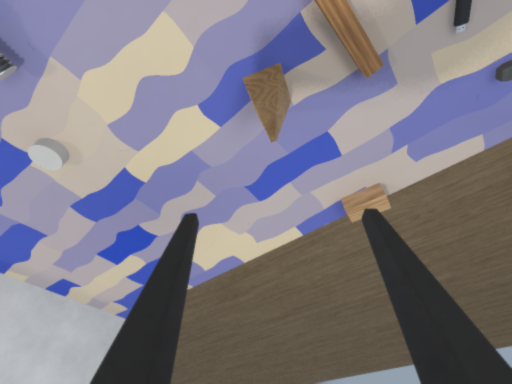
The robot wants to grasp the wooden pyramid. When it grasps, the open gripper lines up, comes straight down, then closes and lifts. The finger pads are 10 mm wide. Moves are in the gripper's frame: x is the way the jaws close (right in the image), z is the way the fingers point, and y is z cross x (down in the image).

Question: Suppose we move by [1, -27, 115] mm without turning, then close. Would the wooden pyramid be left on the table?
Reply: Yes.
